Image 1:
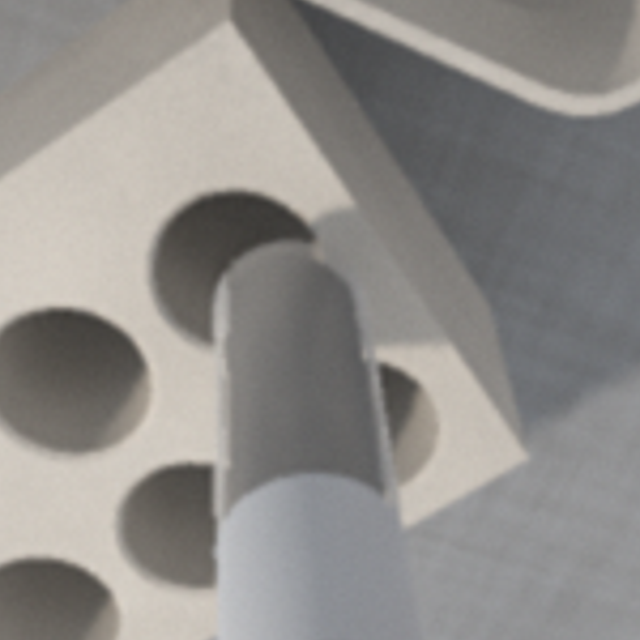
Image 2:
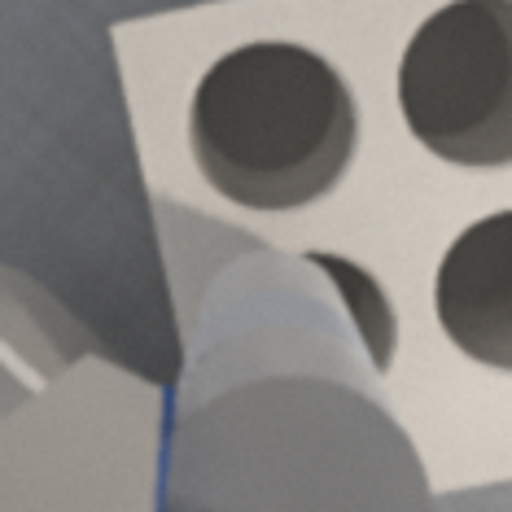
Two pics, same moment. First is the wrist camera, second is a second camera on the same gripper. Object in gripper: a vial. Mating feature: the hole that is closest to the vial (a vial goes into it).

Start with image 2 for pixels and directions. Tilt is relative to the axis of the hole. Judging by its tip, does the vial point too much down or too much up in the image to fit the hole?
down
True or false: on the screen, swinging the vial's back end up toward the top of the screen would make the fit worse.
True
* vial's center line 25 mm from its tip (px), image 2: [274, 348]
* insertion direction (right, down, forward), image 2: [0.00, -0.28, 0.96]
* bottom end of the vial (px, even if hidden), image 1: [290, 307]
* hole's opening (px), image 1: [240, 276]
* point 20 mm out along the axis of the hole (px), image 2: [318, 367]
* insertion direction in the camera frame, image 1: [-0.09, -0.60, 0.79]
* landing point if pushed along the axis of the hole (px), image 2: [270, 309]
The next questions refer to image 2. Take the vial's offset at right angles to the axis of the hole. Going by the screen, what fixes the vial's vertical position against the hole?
Bring it lower
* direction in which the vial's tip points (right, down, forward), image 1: [-0.12, -0.66, 0.74]
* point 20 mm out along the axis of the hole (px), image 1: [236, 343]
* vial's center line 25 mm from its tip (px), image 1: [300, 412]
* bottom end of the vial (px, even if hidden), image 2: [271, 321]
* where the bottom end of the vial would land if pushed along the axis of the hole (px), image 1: [290, 282]
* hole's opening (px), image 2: [311, 333]
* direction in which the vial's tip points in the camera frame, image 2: [0.01, -0.20, 0.98]
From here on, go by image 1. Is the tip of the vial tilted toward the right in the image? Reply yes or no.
no
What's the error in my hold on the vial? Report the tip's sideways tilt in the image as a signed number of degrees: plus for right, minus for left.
-2°
